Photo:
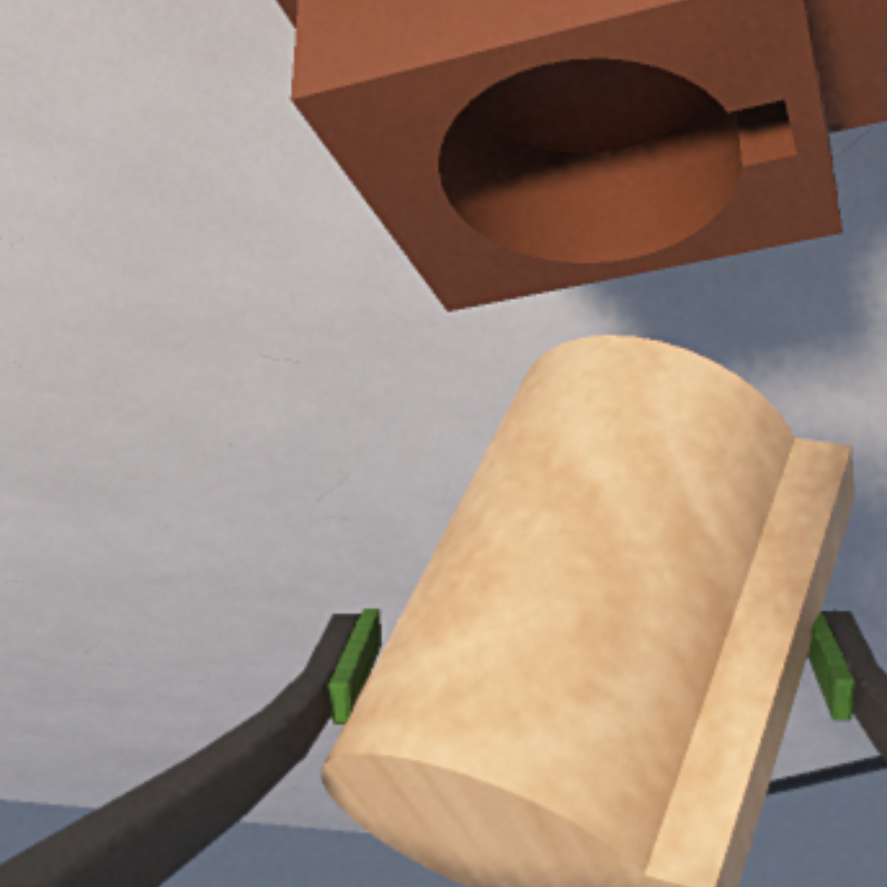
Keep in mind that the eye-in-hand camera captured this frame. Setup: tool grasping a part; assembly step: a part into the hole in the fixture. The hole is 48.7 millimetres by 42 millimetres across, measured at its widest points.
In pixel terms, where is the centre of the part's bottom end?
(658, 444)
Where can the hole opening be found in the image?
(591, 172)
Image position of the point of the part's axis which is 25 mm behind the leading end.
(597, 588)
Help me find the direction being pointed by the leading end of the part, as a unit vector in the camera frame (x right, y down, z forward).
[0.34, -0.79, 0.52]
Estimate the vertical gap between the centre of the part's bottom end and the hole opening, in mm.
33.7
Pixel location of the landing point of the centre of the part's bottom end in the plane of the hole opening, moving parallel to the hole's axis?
(645, 245)
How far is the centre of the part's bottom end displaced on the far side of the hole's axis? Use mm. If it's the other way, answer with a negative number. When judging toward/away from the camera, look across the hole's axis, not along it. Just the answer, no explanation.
+17.3
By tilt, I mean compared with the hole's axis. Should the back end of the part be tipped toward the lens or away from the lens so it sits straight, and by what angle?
Away from the lens, 12°
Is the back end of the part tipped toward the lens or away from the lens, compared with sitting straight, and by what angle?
Toward the lens, 12°
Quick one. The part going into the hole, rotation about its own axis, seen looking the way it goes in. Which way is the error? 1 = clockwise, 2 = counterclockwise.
1
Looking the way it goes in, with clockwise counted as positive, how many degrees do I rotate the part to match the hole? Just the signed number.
-2
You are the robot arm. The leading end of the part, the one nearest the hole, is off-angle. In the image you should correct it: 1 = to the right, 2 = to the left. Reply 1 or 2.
2
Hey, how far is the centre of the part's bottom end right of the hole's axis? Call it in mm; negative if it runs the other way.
+7.3
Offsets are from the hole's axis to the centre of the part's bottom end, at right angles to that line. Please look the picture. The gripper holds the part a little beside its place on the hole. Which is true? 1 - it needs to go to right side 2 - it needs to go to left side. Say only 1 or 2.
2
